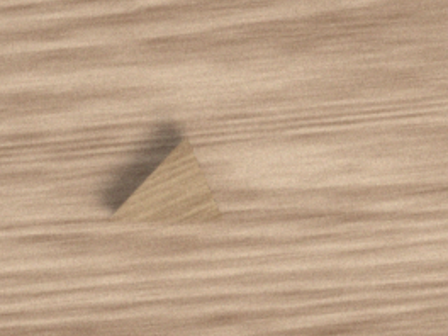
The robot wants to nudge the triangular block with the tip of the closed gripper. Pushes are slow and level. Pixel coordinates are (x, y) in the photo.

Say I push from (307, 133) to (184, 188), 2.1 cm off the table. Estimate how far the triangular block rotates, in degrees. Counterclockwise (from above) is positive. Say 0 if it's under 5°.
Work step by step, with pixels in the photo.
In the photo, it goes mostly left.
The center of mass is at (173, 192).
The push's line passes through the center of mass.
Pushing left, through the center of mass, slides it with almost no turn.
Answer: 0
